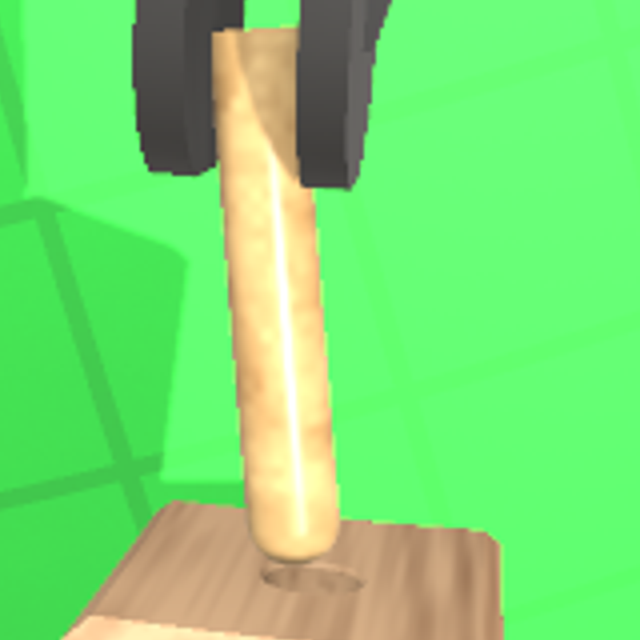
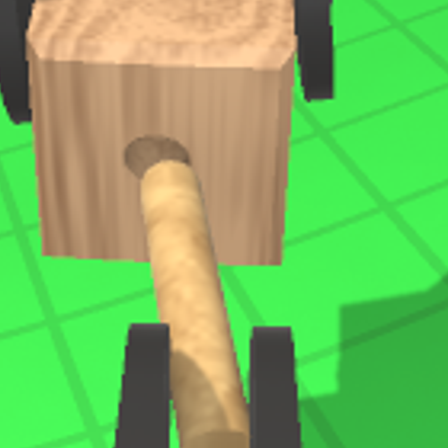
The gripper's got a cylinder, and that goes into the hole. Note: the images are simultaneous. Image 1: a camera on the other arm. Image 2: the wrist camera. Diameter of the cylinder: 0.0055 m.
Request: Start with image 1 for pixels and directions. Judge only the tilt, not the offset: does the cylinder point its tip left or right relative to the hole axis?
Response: right
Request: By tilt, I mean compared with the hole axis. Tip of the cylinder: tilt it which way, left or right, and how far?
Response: 9° to the left
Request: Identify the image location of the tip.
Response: (296, 563)
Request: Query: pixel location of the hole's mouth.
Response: (313, 577)
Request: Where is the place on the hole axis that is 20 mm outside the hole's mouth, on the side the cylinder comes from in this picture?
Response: (339, 255)
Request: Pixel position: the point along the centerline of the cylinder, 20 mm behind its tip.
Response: (270, 241)
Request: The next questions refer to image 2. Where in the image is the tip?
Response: (167, 170)
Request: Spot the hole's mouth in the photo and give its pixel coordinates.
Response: (156, 161)
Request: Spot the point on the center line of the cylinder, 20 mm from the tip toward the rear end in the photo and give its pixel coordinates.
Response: (195, 330)
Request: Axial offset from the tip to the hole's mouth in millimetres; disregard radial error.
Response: 0.7 mm
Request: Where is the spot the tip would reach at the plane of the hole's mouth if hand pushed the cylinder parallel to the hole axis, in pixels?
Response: (167, 166)
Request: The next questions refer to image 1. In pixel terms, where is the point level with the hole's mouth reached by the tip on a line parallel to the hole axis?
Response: (295, 573)
